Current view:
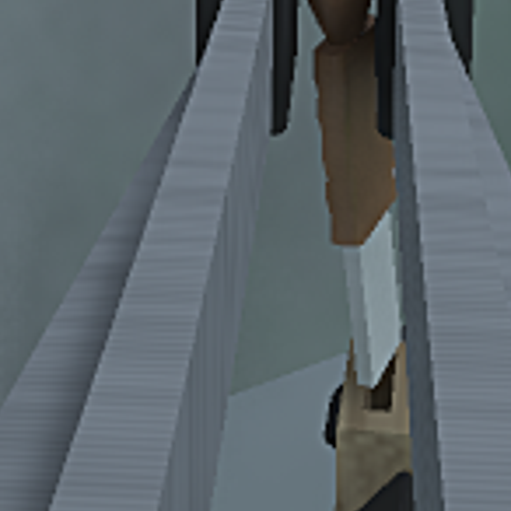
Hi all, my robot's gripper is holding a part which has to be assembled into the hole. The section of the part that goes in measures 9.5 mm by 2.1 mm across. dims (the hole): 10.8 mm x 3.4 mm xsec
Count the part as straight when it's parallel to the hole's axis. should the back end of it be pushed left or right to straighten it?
right
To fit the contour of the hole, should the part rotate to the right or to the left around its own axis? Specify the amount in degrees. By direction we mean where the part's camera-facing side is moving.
right, 17°
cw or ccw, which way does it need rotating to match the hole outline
ccw
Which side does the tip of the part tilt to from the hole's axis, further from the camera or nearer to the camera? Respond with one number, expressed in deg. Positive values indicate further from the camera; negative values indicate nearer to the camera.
-1
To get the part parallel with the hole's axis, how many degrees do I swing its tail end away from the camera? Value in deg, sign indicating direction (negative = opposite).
-1
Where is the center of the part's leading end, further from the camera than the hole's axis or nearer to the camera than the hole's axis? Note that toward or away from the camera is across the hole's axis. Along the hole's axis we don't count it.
nearer
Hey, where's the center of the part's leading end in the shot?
(380, 362)
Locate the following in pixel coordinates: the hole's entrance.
(380, 380)
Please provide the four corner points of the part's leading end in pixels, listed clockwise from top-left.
(386, 338), (400, 341), (374, 387), (358, 384)
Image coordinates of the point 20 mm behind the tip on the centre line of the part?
(365, 211)
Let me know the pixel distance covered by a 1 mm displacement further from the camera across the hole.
5.5
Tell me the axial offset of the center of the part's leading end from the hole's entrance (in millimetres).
4.3 mm
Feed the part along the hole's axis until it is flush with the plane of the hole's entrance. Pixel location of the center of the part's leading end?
(380, 393)
